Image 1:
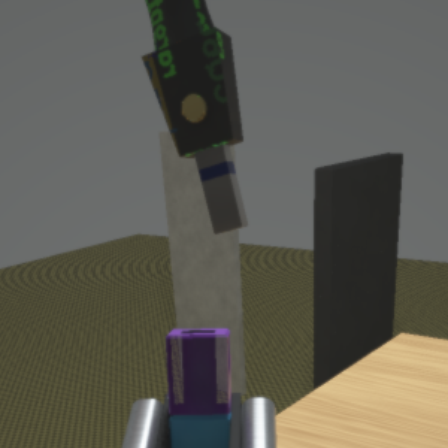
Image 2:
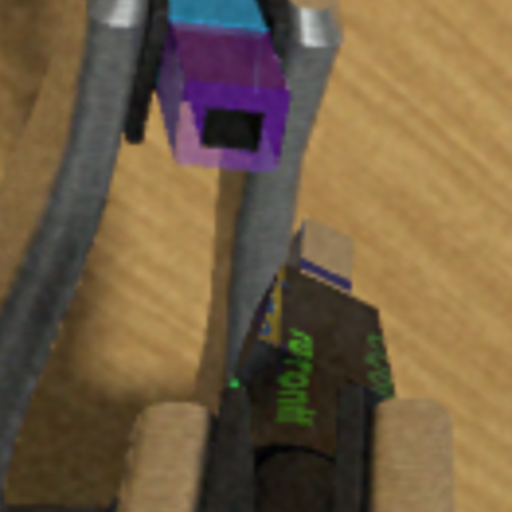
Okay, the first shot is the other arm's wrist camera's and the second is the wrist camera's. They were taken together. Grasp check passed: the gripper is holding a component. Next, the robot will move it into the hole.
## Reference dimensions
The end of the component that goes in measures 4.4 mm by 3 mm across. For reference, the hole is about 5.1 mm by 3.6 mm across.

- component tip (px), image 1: (231, 230)
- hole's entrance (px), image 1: (198, 331)
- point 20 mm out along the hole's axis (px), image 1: (193, 194)
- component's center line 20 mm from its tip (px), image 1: (195, 83)
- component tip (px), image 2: (321, 240)
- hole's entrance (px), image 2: (232, 129)
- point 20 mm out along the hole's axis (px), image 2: (270, 248)
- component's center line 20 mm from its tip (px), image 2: (311, 369)
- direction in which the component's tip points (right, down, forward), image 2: [0.01, -0.62, 0.79]
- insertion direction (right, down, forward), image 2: [-0.21, -0.64, 0.73]
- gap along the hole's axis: 1.49 cm
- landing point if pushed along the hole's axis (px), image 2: (290, 154)
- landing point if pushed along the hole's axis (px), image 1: (233, 332)
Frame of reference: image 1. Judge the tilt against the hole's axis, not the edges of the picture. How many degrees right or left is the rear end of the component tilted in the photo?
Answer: 13° left.
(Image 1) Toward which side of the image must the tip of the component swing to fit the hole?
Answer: Left
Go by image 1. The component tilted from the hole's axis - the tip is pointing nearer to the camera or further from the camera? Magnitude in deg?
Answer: nearer, 1°
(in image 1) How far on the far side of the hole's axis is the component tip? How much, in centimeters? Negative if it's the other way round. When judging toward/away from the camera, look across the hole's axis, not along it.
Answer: -0.22
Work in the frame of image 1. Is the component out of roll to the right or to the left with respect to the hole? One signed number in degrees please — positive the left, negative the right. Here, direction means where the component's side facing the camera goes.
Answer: 17
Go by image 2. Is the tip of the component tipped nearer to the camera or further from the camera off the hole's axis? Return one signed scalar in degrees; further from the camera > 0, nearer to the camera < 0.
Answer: 6
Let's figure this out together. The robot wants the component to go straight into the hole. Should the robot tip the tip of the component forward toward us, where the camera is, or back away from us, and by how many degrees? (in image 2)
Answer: Forward toward us, 6 degrees.
